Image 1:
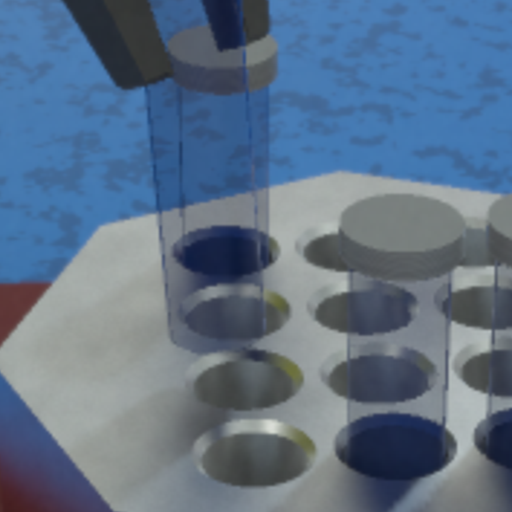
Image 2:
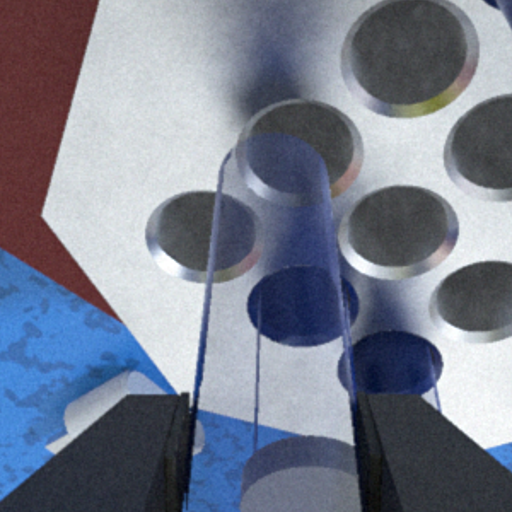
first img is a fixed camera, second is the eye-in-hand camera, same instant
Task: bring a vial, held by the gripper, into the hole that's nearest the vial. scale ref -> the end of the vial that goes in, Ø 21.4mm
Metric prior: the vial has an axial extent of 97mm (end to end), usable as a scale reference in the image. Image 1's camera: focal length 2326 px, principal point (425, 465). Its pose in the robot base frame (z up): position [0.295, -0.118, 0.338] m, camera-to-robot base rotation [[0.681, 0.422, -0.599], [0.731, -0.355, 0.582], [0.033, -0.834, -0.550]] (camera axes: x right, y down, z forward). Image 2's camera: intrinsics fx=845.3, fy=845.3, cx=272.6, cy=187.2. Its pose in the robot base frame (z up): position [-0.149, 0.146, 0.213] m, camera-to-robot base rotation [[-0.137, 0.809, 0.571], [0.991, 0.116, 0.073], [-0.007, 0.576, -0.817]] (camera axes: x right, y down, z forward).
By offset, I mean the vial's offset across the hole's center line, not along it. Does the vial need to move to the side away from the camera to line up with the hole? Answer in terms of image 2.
Yes
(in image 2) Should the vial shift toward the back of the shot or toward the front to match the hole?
Toward the back
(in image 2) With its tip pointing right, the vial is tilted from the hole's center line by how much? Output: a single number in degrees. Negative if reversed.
-1
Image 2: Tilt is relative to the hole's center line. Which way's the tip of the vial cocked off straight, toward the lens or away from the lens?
Away
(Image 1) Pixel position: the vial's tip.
(218, 335)
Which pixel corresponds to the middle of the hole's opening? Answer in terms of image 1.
(244, 378)
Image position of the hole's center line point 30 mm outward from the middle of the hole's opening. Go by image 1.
(242, 260)
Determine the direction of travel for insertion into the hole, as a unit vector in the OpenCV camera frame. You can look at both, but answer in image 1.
[-0.03, 0.83, 0.55]
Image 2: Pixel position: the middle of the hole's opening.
(299, 155)
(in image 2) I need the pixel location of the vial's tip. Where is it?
(273, 179)
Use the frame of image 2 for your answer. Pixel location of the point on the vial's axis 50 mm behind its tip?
(273, 351)
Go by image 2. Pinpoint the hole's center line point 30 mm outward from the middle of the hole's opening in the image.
(302, 246)
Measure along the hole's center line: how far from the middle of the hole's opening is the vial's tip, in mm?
12.7 mm
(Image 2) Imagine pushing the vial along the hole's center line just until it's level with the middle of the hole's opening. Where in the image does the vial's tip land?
(273, 144)
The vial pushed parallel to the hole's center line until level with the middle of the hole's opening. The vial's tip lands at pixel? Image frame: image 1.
(218, 384)
